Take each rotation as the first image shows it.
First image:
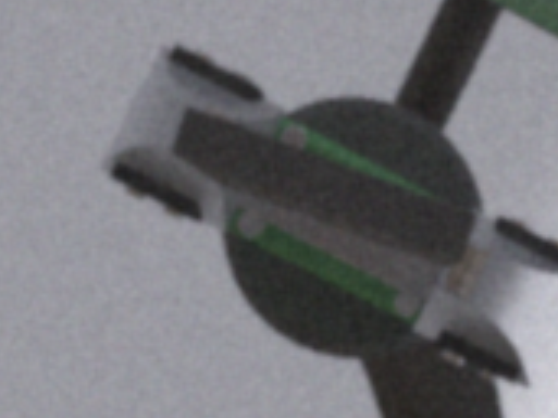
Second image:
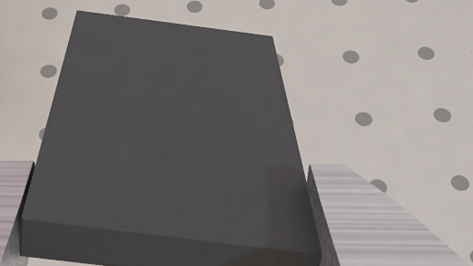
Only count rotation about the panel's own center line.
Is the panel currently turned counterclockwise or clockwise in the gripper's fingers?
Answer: Counterclockwise
